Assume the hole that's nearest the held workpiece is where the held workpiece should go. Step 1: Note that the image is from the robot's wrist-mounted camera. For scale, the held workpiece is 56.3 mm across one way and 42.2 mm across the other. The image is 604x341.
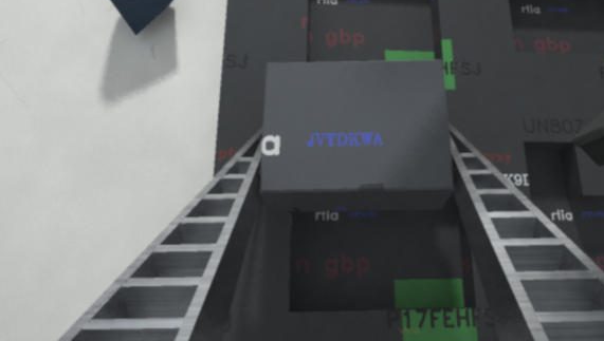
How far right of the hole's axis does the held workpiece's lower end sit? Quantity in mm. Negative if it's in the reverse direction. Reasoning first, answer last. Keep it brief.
Leading end at (356, 151), hole at (381, 234)
Gap along the axis ≈ 7.3 mm
Pushed straight in, it lands at (353, 156)
Its miss has a component of 27.2 px left
Scale that way ≈ 2.75 px/mm
Offset = 27.2 / 2.75 = 9.9 mm
Final answer: -9.9

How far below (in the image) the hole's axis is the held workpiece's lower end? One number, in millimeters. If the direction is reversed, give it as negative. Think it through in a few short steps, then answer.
Leading end at (356, 151), hole at (381, 234)
Gap along the axis ≈ 7.3 mm
Pushed straight in, it lands at (353, 156)
Its miss has a component of 76.9 px up in the image
Scale that way ≈ 2.77 px/mm
Offset = 76.9 / 2.77 = 27.8 mm
Final answer: -27.8

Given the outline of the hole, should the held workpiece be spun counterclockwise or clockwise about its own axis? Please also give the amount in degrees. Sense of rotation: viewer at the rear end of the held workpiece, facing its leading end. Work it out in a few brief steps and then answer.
Across its leading end, its midline runs from (278, 153) to (433, 150)
Matched to the hole, that would run from (278, 153) to (433, 150)
So it's rolled about 0°
Final answer: 0°

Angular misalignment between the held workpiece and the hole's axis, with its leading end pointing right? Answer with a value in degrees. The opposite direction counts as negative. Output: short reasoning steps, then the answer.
Leading end at (356, 151)
20 mm back along its center line: (355, 132)
If it were straight, that would be at (363, 136)
The difference has a component of 7.5 px left
At about 3.12 px/mm, that's 7.5 / 3.12 = 2.4 mm
Its rear end leans asin(2.4 / 20) = 7° that way, so its leading end points right
Final answer: 7

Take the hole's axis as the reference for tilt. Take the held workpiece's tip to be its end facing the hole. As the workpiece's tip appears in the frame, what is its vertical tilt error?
Tip tilted down
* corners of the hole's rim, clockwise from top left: (292, 164), (463, 166), (476, 308), (288, 312)
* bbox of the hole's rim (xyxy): [288, 164, 476, 312]
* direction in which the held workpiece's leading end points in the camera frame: [0.01, 0.39, 0.92]
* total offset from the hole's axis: 29.5 mm
